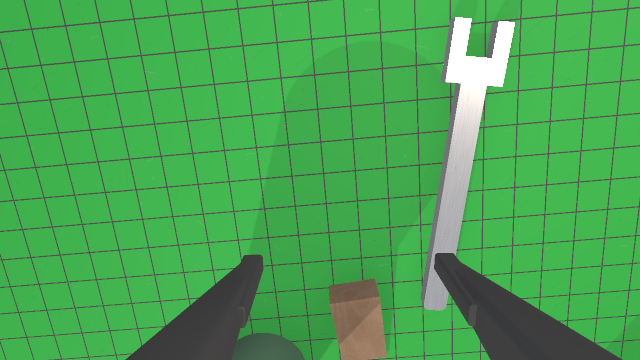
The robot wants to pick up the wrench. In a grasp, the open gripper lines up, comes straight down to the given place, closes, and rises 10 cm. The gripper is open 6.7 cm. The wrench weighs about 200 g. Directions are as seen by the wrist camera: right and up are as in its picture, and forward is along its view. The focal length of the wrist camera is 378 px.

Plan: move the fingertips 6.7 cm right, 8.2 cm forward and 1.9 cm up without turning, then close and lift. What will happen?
It's held firmly, and lifts cleanly.

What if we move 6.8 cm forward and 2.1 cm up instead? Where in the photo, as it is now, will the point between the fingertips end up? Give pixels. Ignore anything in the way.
(339, 199)

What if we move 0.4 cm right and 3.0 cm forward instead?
(352, 248)

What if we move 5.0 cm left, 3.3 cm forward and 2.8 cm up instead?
(240, 187)

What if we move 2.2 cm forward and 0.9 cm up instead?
(344, 230)
